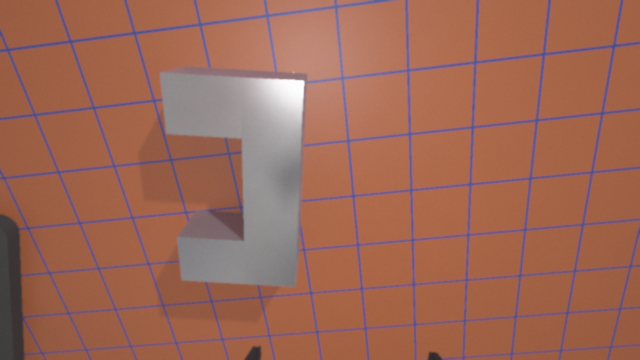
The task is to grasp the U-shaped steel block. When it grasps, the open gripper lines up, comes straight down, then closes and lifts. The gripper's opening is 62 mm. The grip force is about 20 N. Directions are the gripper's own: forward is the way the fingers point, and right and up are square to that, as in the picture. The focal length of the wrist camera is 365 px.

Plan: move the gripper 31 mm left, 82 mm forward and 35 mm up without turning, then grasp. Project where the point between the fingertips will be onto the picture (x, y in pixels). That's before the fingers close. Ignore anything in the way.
(284, 180)

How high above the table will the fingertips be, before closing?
11 mm

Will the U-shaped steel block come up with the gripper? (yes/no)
yes

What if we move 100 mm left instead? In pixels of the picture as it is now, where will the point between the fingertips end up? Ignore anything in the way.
(77, 344)
